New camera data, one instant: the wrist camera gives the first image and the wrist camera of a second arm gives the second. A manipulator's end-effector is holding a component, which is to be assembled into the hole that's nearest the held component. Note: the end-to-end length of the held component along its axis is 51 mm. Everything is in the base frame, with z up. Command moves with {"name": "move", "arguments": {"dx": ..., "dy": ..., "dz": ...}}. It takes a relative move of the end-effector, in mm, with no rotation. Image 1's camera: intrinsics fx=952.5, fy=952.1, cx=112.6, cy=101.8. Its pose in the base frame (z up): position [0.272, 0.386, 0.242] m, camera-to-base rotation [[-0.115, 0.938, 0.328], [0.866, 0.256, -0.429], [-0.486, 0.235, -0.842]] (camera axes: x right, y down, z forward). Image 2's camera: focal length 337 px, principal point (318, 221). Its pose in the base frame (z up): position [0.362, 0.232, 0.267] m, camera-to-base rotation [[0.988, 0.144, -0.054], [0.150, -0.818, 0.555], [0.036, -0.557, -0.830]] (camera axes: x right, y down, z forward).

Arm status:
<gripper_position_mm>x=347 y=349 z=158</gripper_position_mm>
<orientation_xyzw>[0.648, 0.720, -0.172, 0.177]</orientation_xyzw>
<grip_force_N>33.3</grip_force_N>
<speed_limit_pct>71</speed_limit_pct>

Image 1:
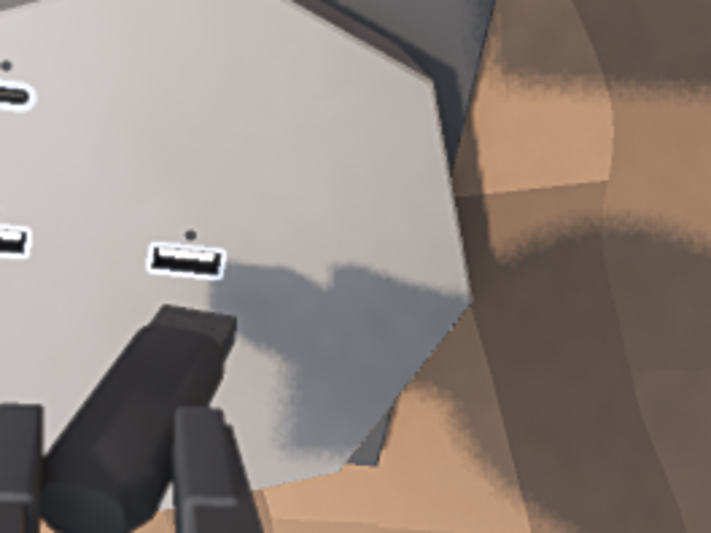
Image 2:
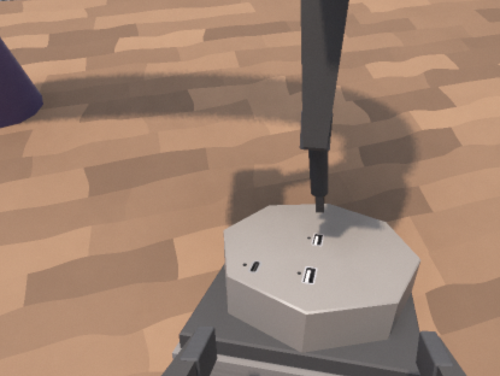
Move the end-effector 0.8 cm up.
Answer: {"name": "move", "arguments": {"dx": 0, "dy": 0, "dz": 8}}
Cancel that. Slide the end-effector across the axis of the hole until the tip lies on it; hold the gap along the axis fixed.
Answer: {"name": "move", "arguments": {"dx": 1, "dy": 0, "dz": 0}}
